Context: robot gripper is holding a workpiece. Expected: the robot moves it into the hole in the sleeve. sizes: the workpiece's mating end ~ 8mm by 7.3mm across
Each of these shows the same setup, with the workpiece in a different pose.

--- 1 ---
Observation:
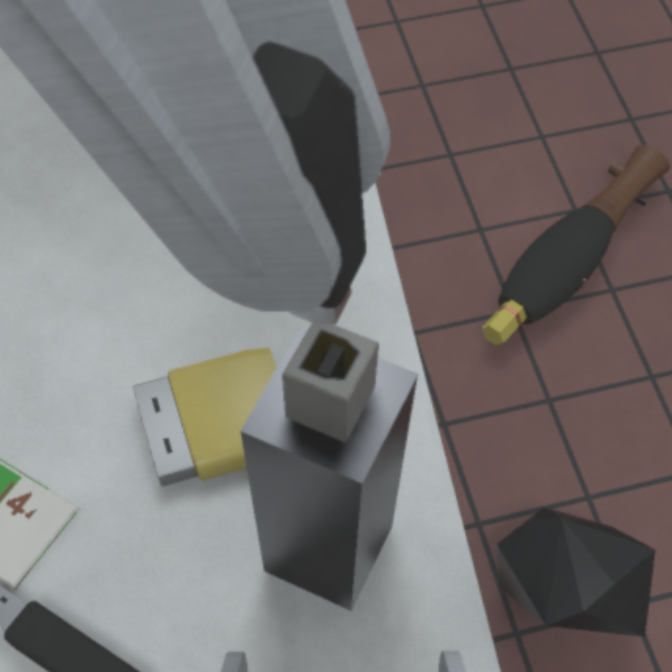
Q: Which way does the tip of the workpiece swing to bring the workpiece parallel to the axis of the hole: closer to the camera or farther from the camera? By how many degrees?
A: Closer, 11°
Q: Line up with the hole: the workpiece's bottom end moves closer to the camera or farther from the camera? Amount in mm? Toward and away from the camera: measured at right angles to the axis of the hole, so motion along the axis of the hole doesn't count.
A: Farther, 3 mm
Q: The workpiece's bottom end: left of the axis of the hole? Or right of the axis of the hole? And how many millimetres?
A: Left, 1 mm
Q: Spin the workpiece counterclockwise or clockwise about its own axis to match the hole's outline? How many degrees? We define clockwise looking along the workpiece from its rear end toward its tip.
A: 0°
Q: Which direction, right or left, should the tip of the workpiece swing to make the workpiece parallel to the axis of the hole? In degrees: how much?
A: Left, 5°

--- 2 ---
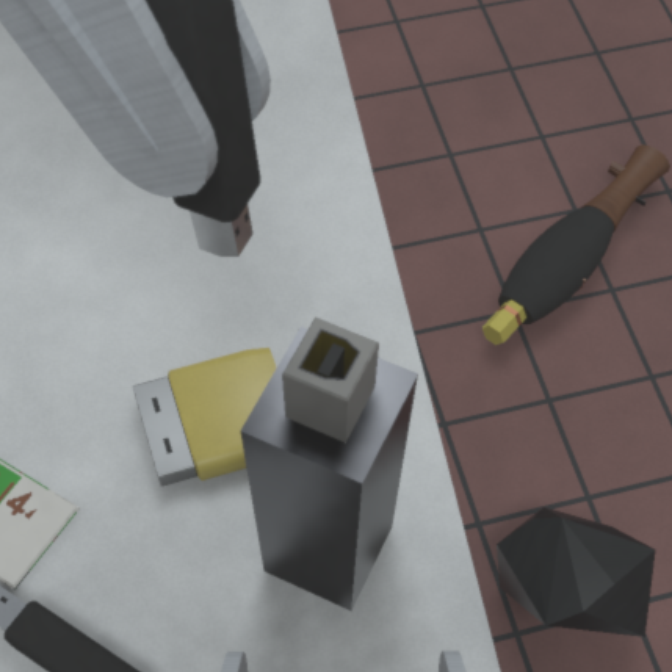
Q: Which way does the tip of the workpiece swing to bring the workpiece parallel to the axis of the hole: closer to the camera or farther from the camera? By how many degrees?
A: Farther, 1°
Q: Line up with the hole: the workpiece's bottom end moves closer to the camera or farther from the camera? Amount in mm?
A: Closer, 23 mm
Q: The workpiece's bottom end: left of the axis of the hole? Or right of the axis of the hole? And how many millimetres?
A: Left, 17 mm
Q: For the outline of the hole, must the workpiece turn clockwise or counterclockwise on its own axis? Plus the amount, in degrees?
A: 0°
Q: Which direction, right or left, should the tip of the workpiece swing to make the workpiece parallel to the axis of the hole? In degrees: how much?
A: Left, 3°

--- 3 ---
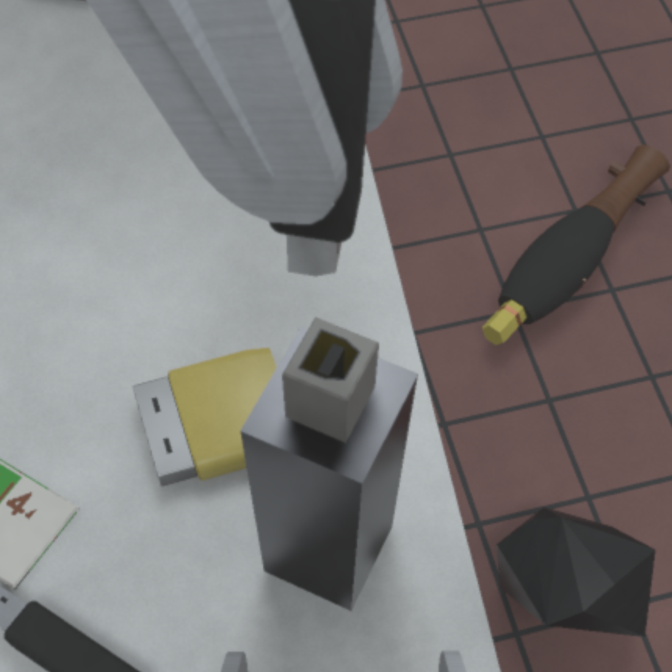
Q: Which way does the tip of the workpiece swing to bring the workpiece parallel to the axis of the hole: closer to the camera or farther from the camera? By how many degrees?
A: Closer, 4°
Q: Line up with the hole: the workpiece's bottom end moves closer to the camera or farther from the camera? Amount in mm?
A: Closer, 5 mm
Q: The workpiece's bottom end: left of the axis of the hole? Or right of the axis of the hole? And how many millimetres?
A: Left, 2 mm
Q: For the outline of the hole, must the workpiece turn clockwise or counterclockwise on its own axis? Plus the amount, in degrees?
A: Clockwise, 16°
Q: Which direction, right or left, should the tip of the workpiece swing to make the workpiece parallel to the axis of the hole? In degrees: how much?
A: Right, 1°

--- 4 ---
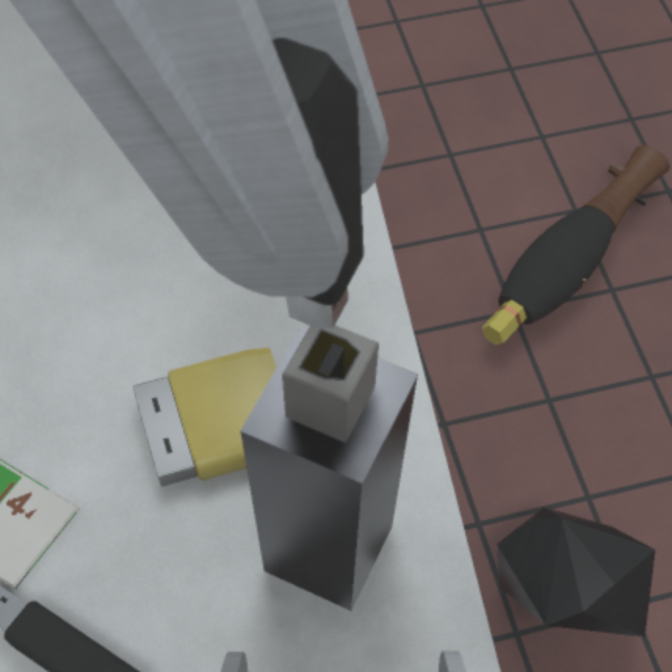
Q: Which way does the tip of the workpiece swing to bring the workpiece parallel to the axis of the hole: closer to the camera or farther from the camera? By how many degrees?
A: Closer, 6°
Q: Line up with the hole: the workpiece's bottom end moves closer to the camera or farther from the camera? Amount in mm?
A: Closer, 1 mm
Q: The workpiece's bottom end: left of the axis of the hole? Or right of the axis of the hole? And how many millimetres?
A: Left, 2 mm
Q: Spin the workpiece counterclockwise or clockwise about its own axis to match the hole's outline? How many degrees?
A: Counterclockwise, 1°
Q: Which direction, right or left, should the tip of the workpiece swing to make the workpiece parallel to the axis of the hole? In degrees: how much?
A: Left, 3°

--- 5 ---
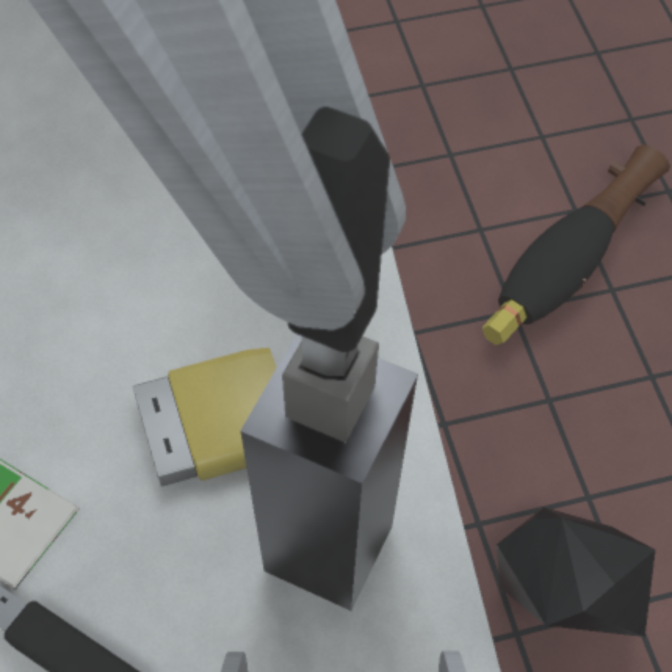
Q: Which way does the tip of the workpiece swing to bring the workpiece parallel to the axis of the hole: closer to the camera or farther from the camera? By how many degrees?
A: 0°
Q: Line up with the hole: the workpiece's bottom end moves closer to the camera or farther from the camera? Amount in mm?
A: 0 mm
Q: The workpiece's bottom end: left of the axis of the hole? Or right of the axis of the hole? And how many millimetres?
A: 0 mm
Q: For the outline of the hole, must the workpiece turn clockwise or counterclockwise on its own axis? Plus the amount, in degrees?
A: 0°
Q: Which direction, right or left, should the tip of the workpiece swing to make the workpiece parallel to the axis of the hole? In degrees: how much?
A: 0°
